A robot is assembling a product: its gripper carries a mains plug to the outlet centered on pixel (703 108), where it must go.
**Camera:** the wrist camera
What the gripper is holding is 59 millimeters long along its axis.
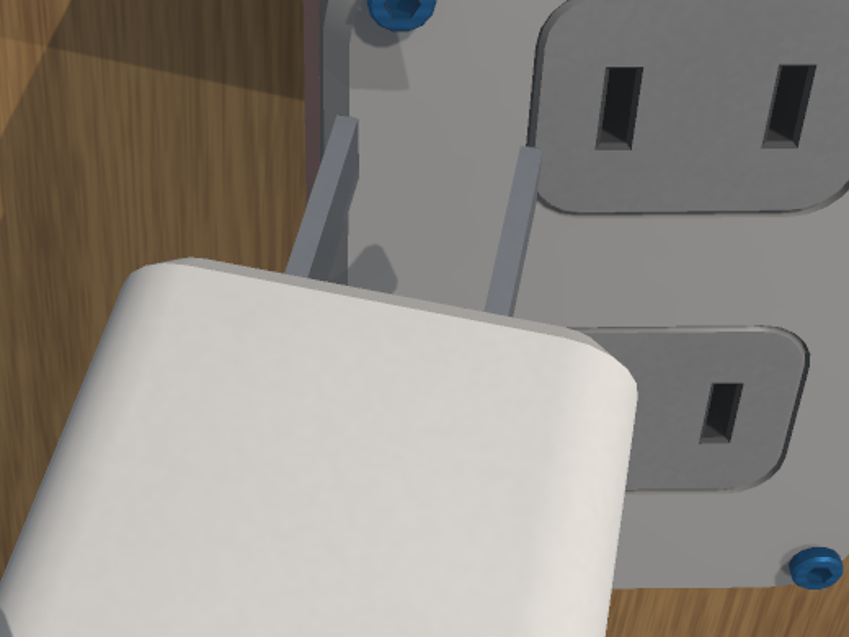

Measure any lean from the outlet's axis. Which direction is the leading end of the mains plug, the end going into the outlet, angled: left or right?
right

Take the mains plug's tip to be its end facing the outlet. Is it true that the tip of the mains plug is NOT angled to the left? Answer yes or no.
yes

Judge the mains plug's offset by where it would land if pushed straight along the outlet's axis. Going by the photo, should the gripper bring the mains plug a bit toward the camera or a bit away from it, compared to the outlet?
A bit away from the camera, 8 mm.

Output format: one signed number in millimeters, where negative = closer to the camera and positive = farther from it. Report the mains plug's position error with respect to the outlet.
-8

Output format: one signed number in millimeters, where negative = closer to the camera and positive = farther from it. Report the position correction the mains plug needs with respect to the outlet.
8

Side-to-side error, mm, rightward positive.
-19 mm

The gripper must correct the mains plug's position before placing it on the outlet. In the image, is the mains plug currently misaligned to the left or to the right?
To the left

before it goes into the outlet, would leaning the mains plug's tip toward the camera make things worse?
yes

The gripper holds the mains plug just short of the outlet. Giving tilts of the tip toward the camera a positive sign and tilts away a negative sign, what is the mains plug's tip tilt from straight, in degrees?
+8.8°

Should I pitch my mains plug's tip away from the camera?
Yes.
